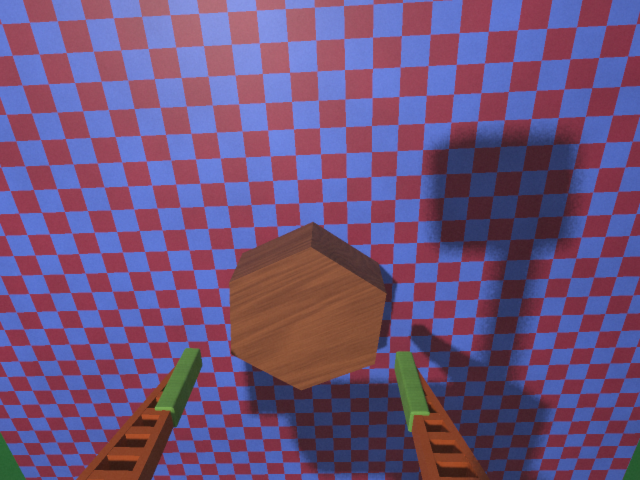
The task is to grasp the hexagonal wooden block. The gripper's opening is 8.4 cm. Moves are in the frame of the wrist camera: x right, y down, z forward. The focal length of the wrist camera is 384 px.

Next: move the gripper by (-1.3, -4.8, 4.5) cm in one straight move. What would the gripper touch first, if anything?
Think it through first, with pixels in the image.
Path of the gripper's tip: (298, 358) to (279, 247)
Height above the table: 4.7 cm to -1.4 cm
After 1.9 cm, a finger hits the hexagonal wooden block at (382, 315).
Answer: The hexagonal wooden block

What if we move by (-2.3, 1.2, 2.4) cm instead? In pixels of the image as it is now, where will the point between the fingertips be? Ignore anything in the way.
(254, 367)

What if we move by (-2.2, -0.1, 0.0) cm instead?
(246, 356)

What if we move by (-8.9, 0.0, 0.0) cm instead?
(94, 358)

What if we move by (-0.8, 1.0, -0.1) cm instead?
(279, 383)
